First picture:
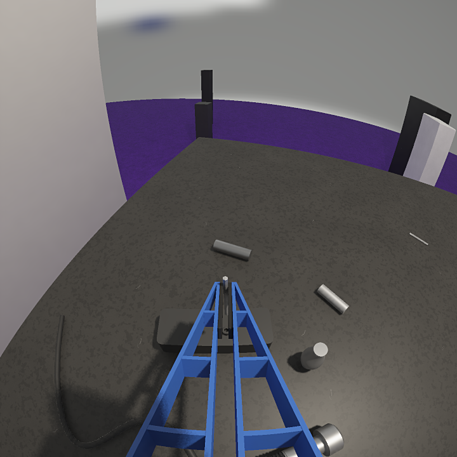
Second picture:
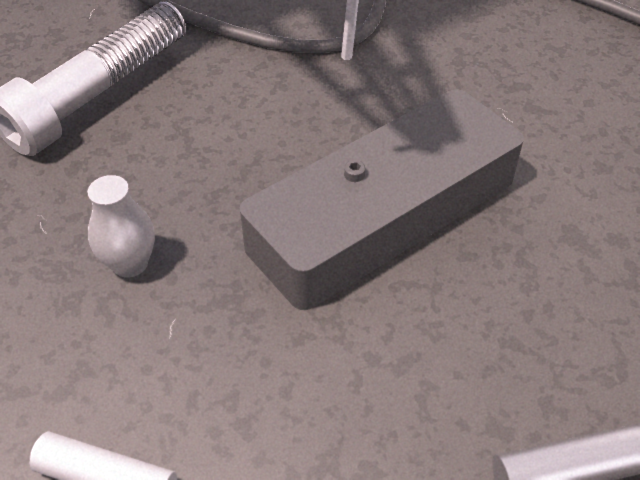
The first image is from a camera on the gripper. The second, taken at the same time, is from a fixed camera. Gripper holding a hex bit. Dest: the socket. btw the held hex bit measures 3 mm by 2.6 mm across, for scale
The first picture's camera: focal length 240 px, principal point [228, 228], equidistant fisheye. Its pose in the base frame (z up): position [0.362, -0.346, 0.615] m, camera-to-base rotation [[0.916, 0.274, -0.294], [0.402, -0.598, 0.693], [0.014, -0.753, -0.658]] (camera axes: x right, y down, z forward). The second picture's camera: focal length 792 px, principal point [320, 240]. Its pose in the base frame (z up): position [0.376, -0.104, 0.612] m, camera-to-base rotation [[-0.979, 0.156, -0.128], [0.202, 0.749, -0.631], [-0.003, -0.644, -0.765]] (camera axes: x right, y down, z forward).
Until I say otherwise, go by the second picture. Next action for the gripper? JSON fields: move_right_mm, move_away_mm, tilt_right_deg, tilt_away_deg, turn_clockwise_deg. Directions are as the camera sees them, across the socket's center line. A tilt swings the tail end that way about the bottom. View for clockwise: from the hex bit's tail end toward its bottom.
{"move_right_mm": 3.5, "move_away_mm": -4.2, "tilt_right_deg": -4, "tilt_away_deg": 2, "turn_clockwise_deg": -2}
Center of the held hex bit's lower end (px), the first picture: [226, 313]
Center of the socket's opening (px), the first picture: [226, 330]
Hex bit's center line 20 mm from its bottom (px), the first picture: [226, 295]
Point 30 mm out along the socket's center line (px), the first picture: [226, 312]
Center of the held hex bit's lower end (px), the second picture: [346, 57]
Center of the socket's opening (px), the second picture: [354, 166]
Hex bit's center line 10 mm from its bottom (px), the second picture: [349, 27]
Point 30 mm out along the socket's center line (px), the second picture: [358, 89]
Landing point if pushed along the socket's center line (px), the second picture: [343, 156]
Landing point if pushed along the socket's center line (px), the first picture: [226, 336]
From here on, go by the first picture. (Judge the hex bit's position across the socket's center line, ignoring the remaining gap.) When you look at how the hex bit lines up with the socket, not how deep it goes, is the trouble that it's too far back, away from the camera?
No
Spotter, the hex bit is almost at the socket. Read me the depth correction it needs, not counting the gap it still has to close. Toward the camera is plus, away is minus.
-5.5 mm
